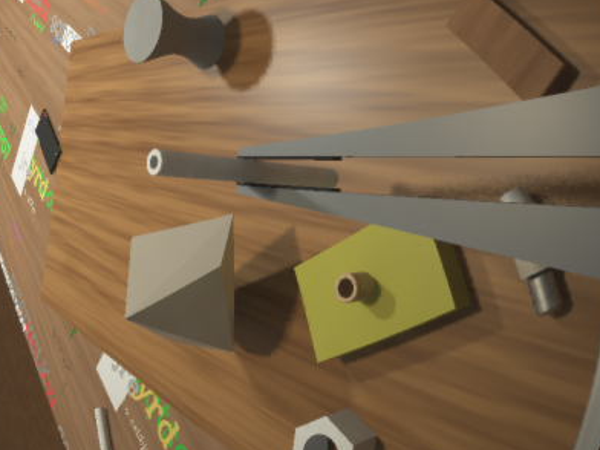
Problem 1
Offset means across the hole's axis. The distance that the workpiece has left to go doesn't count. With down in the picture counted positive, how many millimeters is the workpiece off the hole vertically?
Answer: -41 mm

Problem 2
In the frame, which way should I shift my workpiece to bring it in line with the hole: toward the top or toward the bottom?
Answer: bottom

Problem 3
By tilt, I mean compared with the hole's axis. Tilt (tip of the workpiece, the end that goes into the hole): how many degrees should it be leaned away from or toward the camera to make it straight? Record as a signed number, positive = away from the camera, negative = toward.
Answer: -2°

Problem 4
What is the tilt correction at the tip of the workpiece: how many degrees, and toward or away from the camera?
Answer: 2° toward the camera

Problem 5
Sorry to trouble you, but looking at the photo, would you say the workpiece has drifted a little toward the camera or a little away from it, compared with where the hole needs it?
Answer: away

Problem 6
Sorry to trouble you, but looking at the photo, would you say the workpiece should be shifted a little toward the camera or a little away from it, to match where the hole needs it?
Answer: toward
